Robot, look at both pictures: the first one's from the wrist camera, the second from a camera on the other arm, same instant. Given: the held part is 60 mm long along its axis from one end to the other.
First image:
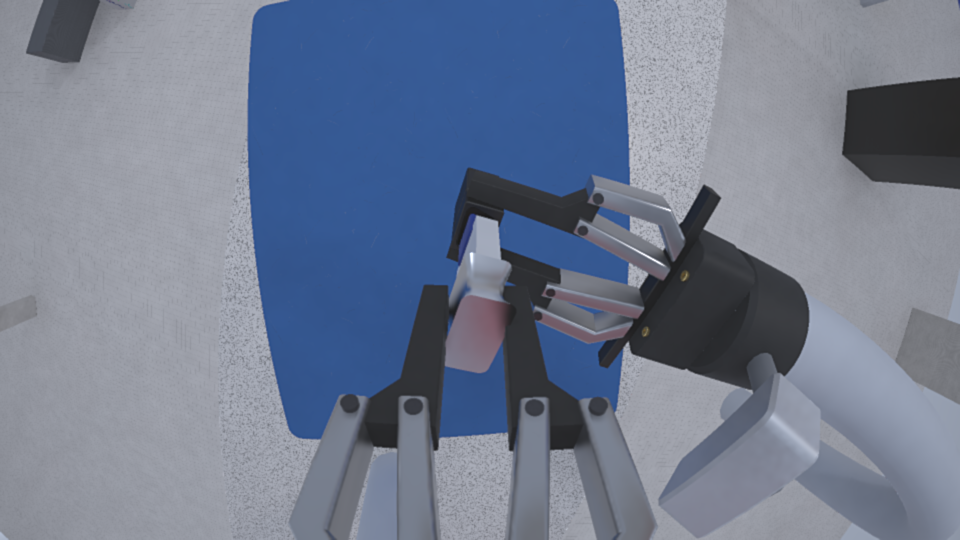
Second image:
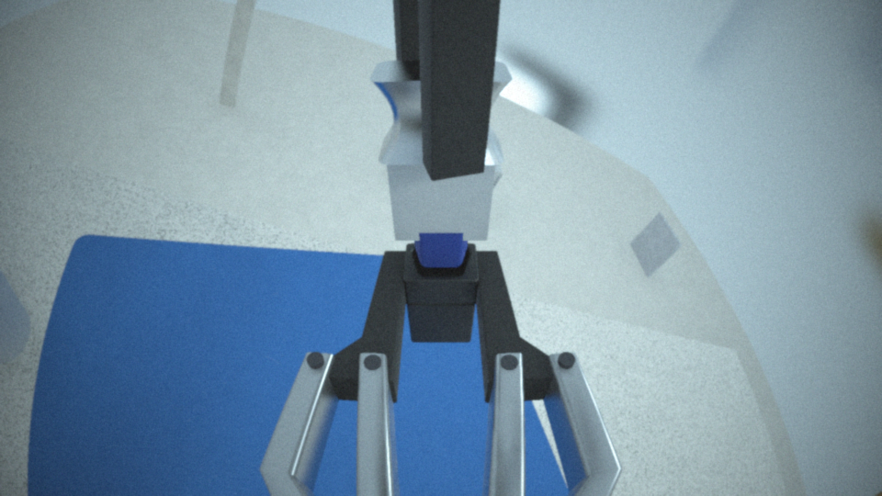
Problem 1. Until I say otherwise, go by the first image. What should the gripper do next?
It's lined up and straight, so push it straight in.
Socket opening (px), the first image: [476, 230]
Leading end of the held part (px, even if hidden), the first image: [476, 233]
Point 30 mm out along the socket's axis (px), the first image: [476, 273]
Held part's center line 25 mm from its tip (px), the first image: [476, 268]
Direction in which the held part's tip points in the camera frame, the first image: [0.00, -0.58, 0.81]
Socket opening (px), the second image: [440, 260]
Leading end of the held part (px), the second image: [441, 255]
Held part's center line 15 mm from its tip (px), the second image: [441, 219]
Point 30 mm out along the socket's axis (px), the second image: [440, 184]
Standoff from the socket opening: 2.4 mm
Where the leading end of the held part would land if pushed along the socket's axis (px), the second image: [441, 260]
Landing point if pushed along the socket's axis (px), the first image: [476, 230]

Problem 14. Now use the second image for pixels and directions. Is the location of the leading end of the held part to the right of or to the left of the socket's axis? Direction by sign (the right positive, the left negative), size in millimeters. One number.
0.1
